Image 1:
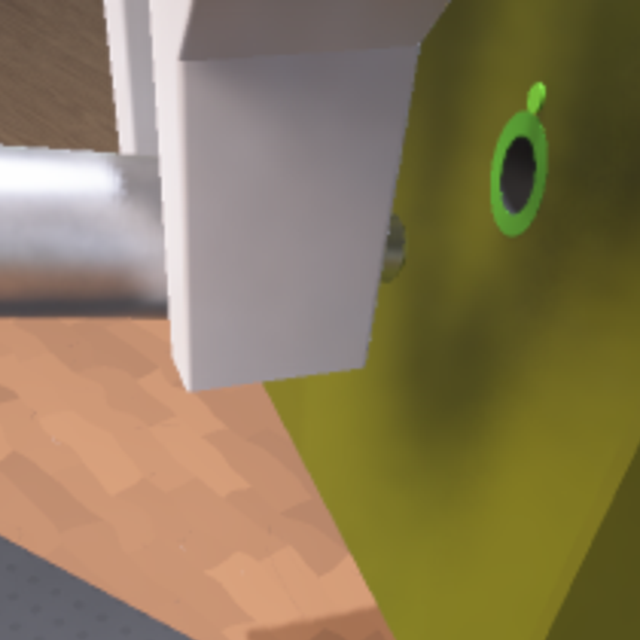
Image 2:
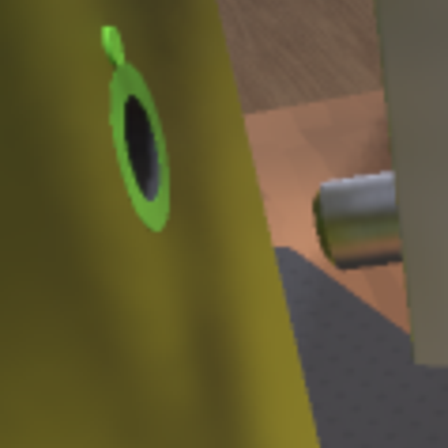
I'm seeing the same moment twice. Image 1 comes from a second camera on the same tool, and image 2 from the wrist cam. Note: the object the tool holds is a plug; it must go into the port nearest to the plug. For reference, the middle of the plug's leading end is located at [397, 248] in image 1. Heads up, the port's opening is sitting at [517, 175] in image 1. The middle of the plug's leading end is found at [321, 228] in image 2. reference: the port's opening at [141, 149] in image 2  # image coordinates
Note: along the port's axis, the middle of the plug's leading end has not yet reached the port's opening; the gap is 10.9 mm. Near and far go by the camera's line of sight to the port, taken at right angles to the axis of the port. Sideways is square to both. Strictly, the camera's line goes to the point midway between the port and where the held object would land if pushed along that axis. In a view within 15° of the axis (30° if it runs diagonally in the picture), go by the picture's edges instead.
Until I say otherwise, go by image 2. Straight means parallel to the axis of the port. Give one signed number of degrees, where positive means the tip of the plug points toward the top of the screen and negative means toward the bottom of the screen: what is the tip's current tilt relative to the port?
-7

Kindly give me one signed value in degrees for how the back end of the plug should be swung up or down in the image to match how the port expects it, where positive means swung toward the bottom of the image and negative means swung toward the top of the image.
+7°

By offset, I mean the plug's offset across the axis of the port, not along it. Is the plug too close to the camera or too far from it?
Too far

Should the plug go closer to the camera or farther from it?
Closer

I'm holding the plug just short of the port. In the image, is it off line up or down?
down

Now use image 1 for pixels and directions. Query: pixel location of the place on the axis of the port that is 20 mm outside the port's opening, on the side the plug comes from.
[308, 188]

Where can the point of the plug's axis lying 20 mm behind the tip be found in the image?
[188, 242]

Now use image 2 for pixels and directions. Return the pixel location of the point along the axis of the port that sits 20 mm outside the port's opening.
[442, 147]

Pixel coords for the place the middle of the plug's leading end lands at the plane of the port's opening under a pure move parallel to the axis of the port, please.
[168, 229]

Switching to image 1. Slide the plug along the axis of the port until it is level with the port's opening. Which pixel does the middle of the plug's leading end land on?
[502, 240]

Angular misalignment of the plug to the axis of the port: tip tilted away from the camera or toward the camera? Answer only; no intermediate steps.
Away

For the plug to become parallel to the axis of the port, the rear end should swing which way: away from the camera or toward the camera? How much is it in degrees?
Away, 4 deg
